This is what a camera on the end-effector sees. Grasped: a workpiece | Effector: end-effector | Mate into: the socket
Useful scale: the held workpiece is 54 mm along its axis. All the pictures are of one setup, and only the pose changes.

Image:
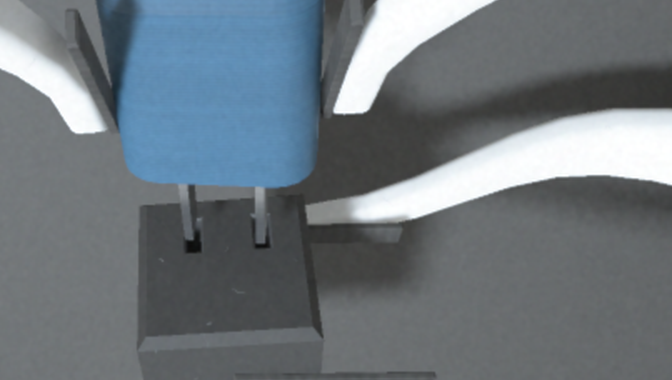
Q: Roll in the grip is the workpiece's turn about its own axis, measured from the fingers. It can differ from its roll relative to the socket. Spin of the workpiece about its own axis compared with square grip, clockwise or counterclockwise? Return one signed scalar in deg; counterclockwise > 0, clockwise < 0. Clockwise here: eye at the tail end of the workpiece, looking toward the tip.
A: -9
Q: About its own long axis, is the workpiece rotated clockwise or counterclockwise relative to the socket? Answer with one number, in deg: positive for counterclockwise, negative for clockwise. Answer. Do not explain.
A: -9
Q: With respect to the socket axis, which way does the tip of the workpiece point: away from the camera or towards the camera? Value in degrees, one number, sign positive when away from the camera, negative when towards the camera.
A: -2
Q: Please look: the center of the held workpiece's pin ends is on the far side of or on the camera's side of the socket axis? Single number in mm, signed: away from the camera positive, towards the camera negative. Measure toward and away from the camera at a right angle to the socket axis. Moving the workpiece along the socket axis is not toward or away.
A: -3

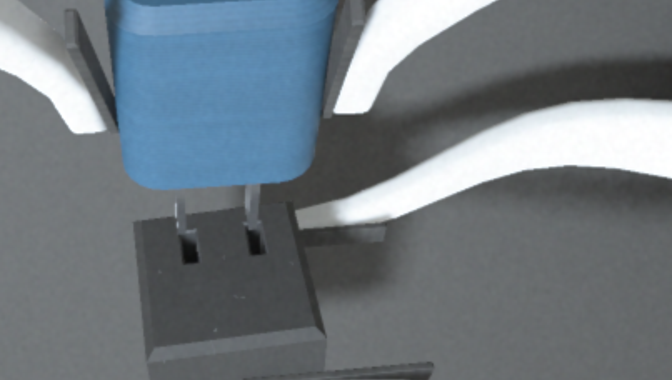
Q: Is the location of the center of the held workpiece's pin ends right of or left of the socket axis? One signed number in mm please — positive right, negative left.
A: -1
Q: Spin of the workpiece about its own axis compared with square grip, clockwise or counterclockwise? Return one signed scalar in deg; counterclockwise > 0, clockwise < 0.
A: 2
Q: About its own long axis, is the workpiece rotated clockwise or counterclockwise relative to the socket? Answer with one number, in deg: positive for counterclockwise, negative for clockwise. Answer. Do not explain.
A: -2
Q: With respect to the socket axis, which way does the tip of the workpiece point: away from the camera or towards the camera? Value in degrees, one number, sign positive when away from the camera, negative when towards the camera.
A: 5
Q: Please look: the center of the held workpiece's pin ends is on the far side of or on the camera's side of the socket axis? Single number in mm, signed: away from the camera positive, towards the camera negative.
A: -2

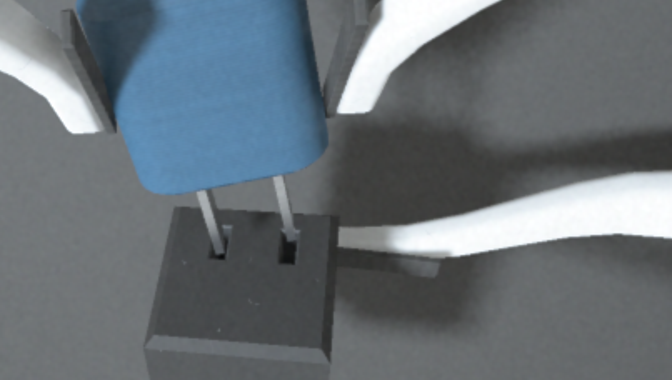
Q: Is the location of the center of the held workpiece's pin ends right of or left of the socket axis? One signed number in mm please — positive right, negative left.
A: 0
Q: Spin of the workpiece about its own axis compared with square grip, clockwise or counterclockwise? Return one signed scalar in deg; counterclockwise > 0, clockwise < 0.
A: 0
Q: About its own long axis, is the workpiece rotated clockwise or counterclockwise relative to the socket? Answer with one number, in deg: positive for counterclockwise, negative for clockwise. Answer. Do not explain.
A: 10
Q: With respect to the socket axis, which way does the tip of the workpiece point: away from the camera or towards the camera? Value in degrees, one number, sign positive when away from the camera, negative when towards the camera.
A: -5
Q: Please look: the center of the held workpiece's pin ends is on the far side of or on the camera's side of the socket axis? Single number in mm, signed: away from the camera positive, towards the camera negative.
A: -3

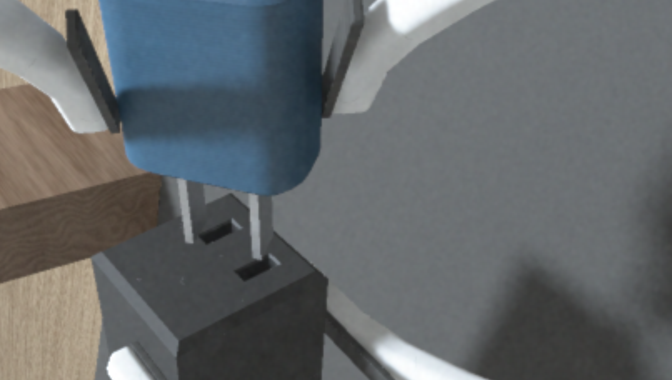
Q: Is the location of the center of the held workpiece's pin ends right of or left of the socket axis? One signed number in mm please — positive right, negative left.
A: -1
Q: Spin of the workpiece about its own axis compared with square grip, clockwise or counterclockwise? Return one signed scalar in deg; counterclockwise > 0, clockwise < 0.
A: -25
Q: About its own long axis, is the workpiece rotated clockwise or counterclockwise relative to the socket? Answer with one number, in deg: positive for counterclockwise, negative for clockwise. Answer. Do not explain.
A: 34
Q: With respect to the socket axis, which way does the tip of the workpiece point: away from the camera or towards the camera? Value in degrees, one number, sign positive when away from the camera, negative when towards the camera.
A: 1
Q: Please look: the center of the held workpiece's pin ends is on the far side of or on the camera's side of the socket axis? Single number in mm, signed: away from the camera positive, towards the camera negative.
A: -9

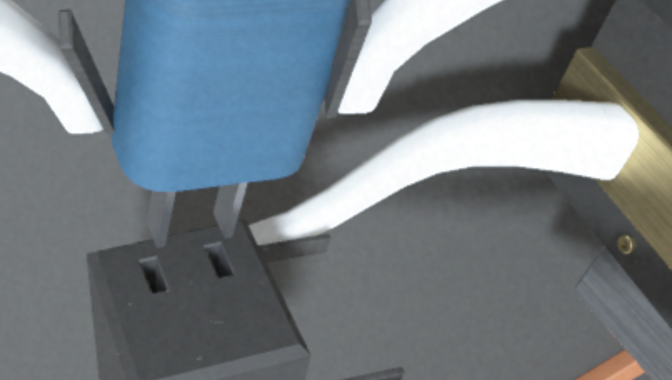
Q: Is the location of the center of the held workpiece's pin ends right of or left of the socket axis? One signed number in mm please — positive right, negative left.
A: 0
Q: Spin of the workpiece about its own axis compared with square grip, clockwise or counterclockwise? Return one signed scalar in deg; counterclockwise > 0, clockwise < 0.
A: 17
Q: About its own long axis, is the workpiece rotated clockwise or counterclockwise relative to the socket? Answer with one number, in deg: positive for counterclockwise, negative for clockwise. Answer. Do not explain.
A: 0
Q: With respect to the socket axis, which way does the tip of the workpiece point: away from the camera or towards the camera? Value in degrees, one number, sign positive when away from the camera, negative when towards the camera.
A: -1
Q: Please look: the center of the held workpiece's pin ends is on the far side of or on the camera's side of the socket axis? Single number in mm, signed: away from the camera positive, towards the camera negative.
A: 2
